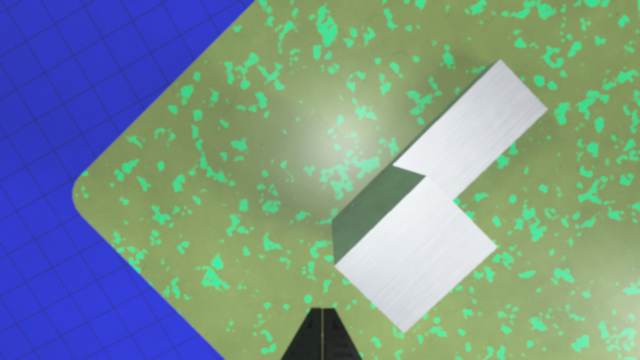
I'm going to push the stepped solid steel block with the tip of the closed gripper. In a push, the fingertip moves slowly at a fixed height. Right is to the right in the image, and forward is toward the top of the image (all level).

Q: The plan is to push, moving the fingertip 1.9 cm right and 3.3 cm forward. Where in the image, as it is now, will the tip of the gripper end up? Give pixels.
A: (374, 241)

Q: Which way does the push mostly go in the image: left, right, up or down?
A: up

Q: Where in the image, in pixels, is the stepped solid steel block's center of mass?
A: (411, 208)

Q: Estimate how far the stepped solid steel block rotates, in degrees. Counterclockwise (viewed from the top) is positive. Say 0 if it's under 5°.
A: -15

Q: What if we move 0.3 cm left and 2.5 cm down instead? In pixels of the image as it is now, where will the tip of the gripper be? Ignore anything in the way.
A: (316, 298)

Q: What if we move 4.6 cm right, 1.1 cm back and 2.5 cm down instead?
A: (426, 323)

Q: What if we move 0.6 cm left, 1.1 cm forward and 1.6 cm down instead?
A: (308, 283)

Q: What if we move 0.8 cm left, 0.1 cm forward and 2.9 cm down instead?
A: (304, 293)
